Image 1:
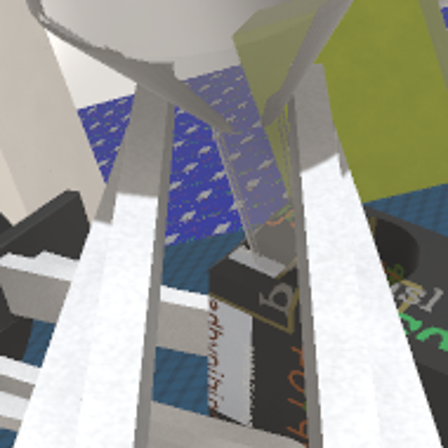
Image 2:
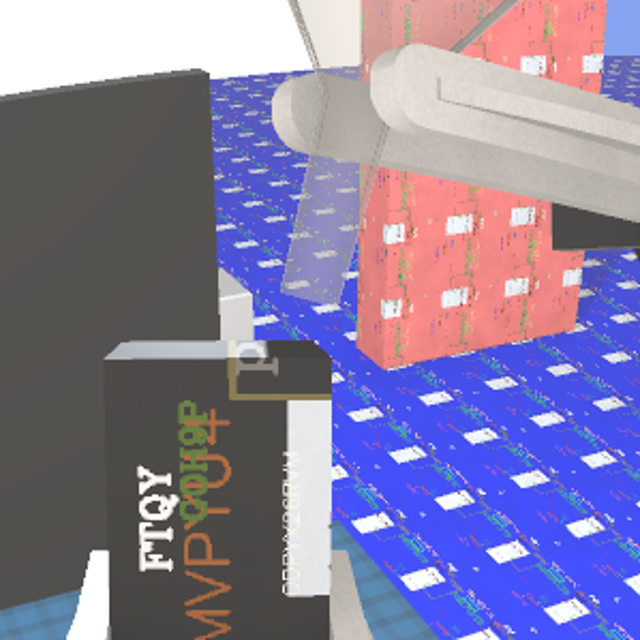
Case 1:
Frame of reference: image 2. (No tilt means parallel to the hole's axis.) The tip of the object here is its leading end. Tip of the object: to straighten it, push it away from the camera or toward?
Toward

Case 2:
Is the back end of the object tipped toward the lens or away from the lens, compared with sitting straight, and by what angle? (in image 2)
Toward the lens, 3°

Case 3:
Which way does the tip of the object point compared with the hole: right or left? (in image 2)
Left

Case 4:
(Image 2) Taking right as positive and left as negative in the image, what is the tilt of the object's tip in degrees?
-14°

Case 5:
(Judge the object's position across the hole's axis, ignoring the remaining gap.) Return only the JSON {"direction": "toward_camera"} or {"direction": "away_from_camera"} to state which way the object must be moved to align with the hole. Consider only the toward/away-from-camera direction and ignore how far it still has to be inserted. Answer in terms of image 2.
{"direction": "away_from_camera"}

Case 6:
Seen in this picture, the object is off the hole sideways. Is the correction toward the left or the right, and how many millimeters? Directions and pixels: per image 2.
Toward the left, 14 mm

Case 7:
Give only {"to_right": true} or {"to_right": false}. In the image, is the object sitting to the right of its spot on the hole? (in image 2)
{"to_right": true}

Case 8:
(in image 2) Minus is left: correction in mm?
-14 mm
